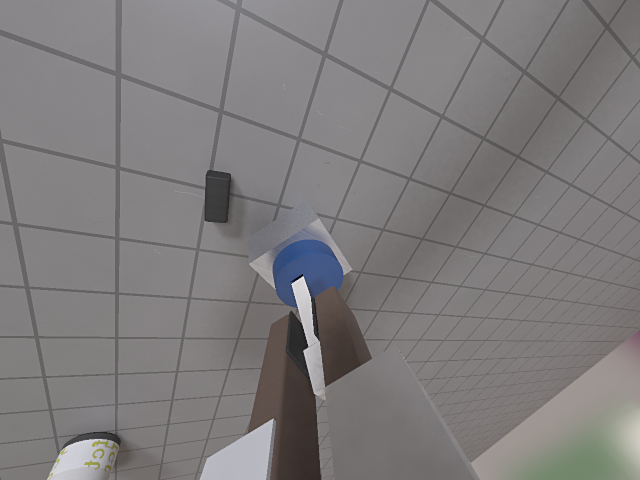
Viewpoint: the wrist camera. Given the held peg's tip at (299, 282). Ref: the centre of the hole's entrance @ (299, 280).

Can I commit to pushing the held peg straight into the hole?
Yes. It's lined up and straight, so push it straight in.
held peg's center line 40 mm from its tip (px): (317, 340)
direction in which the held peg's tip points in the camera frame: [-0.27, -0.51, 0.82]
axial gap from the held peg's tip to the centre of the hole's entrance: 2 mm
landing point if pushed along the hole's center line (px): (298, 280)
